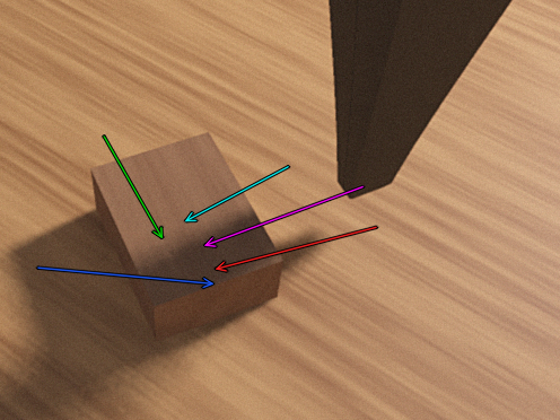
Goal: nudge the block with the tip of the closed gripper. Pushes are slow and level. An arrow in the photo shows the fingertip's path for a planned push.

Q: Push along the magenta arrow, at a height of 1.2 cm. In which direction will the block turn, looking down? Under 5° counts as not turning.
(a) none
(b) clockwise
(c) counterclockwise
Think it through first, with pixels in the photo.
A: The push goes from [363, 186] to [205, 245].
In the photo, it goes mostly left.
The center of mass is at [183, 232]. Projected to the push's height, it's at [183, 225].
The push's line passes below the center of mass.
Pushing left, below the center of mass, turns it clockwise.
Answer: b
